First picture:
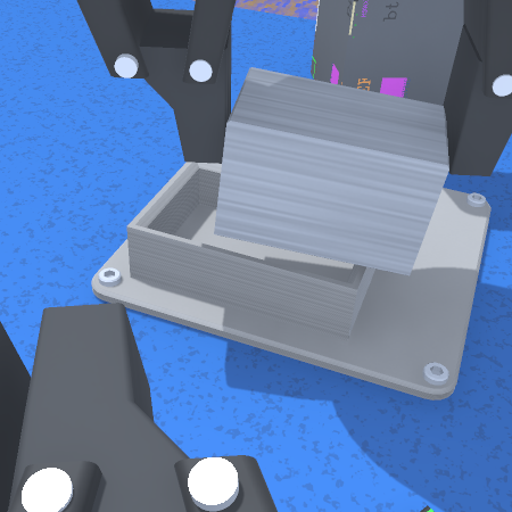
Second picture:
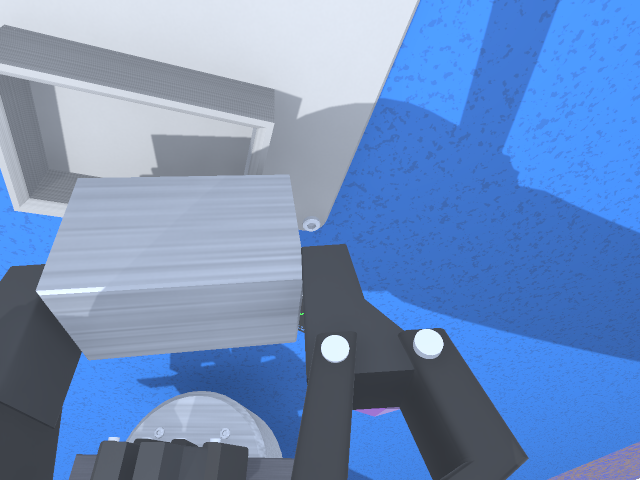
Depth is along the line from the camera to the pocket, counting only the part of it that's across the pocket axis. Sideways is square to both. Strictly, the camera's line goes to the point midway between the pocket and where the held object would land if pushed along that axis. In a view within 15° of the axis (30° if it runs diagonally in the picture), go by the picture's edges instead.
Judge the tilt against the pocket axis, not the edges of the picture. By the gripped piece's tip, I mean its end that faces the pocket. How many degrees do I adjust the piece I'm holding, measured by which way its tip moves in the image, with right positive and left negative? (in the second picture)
5°
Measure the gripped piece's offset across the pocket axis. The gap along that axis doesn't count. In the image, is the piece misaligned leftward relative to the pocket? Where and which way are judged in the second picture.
No
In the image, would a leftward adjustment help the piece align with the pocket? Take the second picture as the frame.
Yes
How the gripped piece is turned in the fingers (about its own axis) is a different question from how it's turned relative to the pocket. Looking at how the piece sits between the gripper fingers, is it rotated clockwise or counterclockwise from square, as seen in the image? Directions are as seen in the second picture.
Clockwise
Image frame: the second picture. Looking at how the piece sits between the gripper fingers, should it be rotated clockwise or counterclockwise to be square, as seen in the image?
Counterclockwise
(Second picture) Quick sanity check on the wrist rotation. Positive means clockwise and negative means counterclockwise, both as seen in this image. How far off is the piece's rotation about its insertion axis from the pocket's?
-11°
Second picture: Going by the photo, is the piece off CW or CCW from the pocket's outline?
It's off 11° CCW.
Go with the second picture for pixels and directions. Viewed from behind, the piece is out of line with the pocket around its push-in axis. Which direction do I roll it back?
Clockwise
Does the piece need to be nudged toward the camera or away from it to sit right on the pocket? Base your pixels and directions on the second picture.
Toward it
